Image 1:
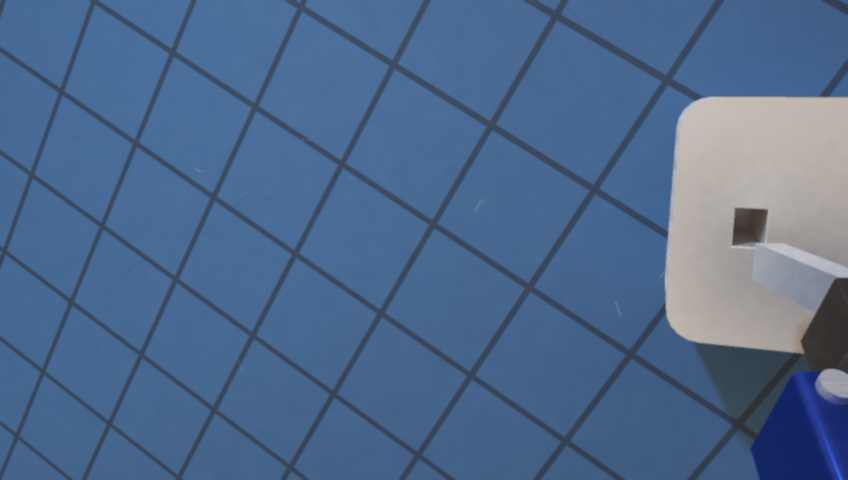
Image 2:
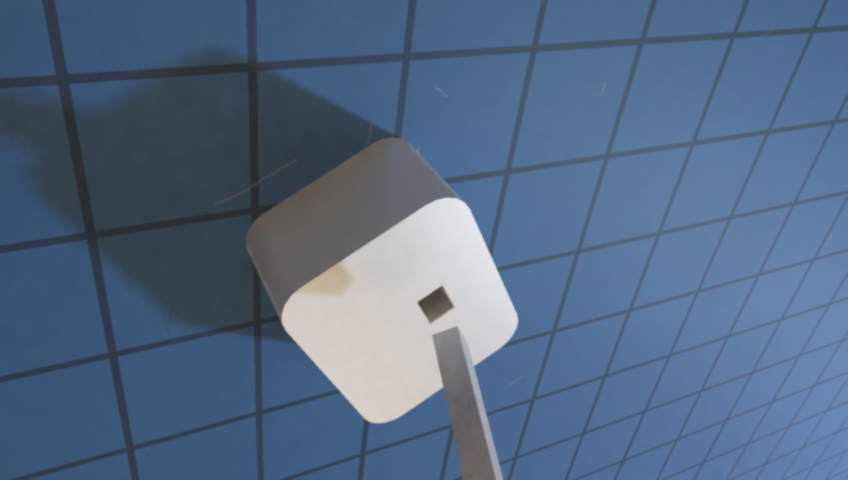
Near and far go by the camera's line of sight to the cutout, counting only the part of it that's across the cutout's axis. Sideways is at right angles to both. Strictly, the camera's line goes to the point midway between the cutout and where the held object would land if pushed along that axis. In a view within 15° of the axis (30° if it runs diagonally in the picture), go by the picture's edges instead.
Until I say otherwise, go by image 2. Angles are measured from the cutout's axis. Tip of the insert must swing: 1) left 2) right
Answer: 1
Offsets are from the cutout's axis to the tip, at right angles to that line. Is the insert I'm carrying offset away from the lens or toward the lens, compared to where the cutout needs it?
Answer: It's offset toward the lens.
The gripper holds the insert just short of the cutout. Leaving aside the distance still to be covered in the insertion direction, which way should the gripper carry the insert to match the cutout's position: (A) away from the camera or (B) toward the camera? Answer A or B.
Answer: A
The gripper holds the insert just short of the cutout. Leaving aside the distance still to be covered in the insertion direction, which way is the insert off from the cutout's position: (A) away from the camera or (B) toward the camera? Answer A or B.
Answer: B
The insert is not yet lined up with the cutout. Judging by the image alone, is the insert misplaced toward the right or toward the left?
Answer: Toward the left
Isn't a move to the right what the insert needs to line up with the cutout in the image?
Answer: Yes
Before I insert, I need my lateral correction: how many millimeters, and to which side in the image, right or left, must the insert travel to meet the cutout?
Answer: 2.1 mm, right
